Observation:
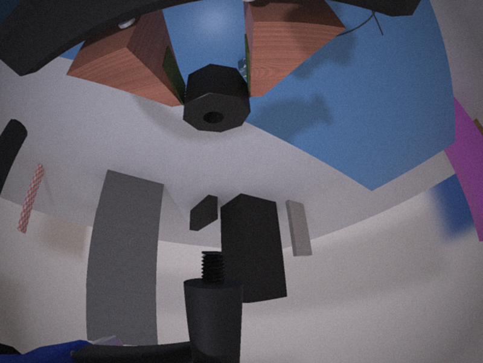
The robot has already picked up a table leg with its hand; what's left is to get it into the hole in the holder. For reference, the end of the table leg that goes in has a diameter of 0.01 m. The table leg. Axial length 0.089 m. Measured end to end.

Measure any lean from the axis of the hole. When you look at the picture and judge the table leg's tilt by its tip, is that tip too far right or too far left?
The tip is too far right.
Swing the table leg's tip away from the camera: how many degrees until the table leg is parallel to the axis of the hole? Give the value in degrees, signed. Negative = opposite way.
-1
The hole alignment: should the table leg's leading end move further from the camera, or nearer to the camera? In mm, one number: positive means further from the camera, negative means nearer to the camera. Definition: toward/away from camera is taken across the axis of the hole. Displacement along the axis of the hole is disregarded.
1
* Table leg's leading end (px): [213, 251]
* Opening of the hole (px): [213, 117]
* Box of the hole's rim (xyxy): [203, 111, 223, 123]
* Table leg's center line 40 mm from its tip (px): [215, 340]
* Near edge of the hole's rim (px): [213, 111]
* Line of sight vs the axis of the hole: 55 degrees
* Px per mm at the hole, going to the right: 2.0
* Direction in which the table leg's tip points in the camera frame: [-0.01, -0.95, 0.30]
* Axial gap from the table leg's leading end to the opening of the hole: 63 mm
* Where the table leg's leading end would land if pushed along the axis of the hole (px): [209, 116]
